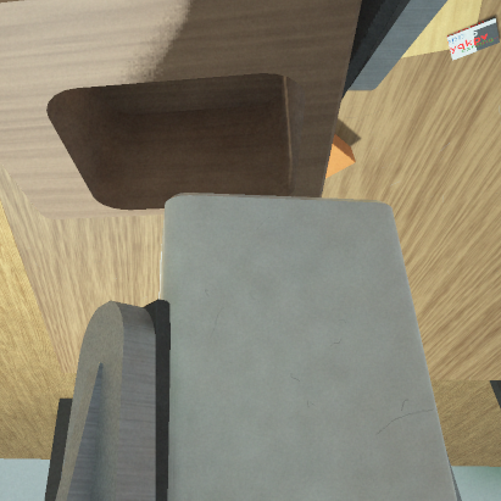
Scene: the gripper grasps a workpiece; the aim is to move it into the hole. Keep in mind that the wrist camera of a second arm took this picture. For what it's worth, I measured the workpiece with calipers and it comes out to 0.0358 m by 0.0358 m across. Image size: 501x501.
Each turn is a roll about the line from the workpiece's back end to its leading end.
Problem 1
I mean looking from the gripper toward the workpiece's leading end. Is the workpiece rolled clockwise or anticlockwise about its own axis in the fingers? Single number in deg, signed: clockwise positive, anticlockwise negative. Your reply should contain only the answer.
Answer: -30
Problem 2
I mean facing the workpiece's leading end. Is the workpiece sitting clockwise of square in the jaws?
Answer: Yes
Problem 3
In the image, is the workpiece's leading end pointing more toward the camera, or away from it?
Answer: Away
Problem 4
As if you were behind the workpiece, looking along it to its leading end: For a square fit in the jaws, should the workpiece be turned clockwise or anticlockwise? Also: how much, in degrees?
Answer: Clockwise, 30 deg
